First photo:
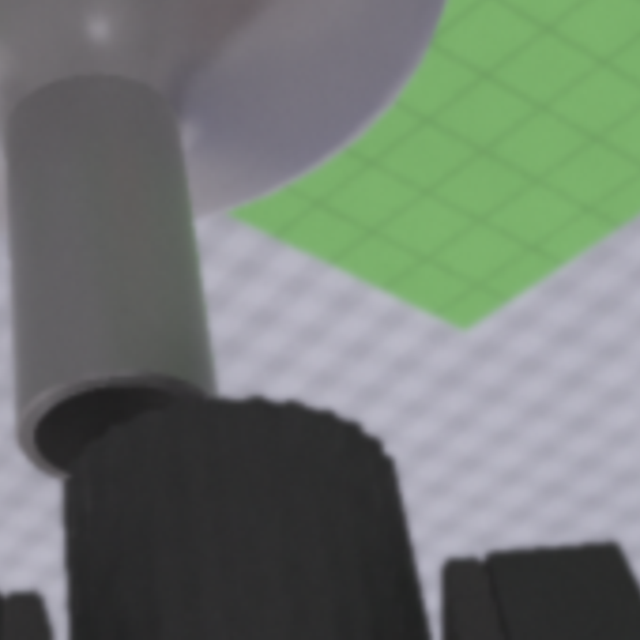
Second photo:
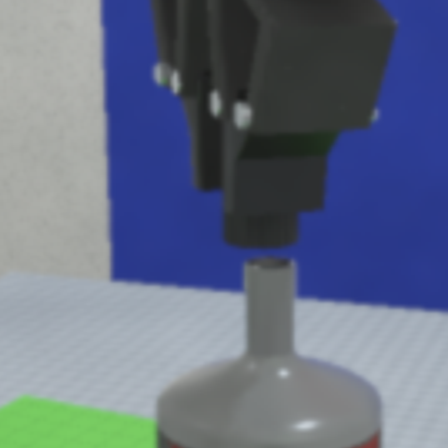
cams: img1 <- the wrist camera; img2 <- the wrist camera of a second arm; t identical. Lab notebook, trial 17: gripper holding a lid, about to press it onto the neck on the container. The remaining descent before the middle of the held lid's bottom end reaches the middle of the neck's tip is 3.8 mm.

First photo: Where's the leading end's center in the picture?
(228, 491)
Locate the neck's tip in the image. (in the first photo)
(119, 435)
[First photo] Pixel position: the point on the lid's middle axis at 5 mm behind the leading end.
(241, 593)
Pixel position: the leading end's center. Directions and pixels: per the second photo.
(260, 239)
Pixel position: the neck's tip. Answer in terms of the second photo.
(270, 262)
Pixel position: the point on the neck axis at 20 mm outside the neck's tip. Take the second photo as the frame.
(270, 170)
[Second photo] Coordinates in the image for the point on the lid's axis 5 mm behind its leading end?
(260, 217)
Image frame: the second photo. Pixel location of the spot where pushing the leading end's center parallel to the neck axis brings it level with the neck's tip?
(260, 256)
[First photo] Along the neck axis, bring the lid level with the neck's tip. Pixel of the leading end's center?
(218, 420)
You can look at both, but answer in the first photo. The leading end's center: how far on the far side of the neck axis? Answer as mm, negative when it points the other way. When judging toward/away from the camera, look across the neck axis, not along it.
-0.6
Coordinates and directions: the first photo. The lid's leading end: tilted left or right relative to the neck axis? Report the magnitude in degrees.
right, 1°
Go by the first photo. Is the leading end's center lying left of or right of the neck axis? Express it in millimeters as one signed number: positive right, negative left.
5.1
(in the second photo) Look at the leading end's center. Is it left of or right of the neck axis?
left
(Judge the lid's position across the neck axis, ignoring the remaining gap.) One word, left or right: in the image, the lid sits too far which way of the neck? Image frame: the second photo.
left
